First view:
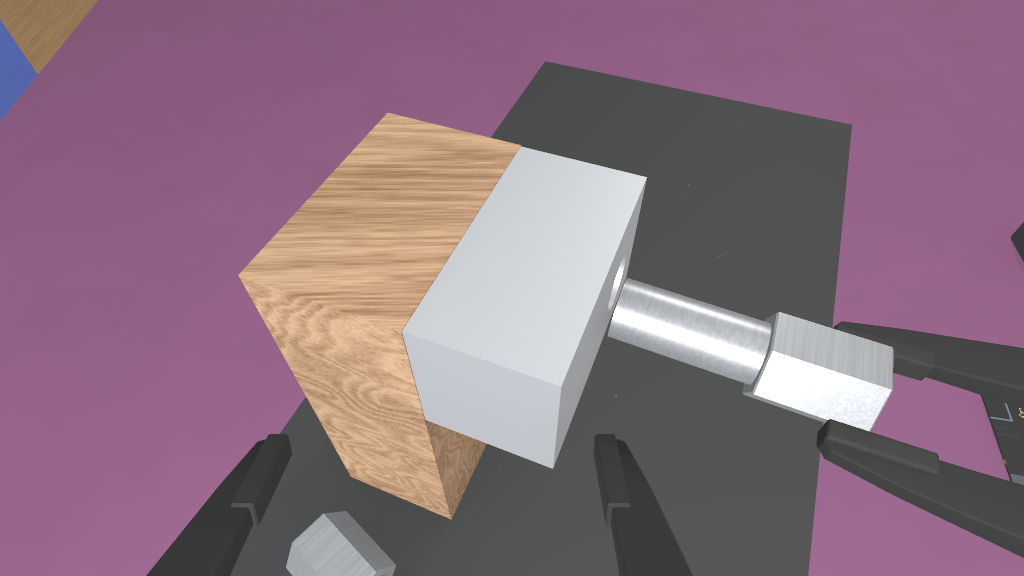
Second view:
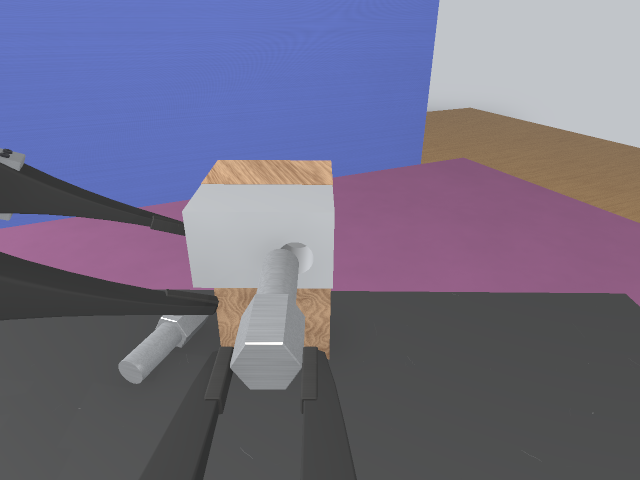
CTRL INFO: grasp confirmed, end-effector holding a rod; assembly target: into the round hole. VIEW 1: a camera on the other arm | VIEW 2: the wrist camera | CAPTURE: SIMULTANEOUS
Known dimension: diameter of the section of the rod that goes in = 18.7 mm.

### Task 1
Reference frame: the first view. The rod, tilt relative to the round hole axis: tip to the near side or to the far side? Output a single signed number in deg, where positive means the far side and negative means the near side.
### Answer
-1.6
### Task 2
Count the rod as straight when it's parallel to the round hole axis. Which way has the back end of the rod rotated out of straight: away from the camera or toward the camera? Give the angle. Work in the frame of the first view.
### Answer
Away from the camera, 1.6°
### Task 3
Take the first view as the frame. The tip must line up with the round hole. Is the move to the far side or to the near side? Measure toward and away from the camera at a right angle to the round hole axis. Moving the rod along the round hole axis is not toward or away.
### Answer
Far side
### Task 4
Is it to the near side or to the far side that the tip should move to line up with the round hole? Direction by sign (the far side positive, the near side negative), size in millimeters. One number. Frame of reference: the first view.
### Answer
3
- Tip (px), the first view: [617, 307]
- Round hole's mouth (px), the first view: [617, 283]
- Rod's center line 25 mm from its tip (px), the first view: [699, 334]
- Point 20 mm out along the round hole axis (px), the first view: [681, 302]
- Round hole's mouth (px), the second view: [295, 258]
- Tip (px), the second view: [281, 264]
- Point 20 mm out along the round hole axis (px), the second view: [293, 278]
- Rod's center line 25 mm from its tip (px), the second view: [276, 292]
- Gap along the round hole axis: 3 mm
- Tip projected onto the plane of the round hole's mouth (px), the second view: [281, 261]
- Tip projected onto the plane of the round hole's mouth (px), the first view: [609, 304]
